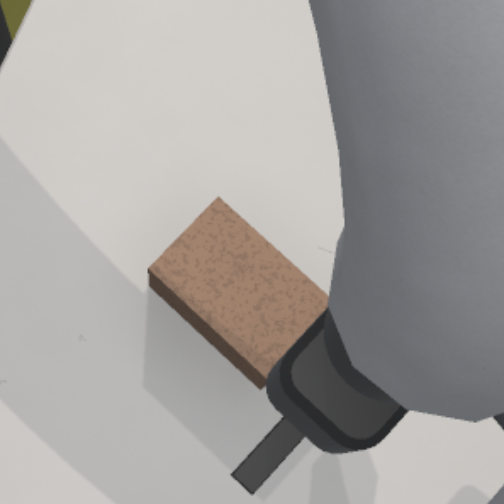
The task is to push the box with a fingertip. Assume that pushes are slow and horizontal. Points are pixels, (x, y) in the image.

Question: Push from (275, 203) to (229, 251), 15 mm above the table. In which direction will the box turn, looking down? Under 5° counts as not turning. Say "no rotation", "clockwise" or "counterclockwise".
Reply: counterclockwise
